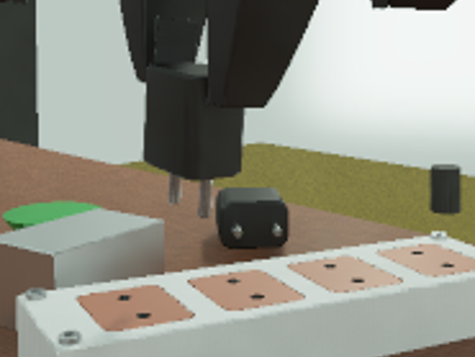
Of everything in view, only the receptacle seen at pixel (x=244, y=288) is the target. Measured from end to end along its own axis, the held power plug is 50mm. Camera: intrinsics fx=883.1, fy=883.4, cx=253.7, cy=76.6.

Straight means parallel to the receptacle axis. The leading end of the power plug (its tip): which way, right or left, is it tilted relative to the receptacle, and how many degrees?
Left, 3°
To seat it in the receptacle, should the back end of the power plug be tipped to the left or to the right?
left
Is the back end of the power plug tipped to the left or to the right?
right
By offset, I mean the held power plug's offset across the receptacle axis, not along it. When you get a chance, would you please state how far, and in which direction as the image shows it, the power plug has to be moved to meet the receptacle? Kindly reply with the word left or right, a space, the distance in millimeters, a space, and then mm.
right 19.6 mm
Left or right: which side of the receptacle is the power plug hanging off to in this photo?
left
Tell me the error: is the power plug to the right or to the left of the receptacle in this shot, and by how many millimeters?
To the left, 19.6 millimeters
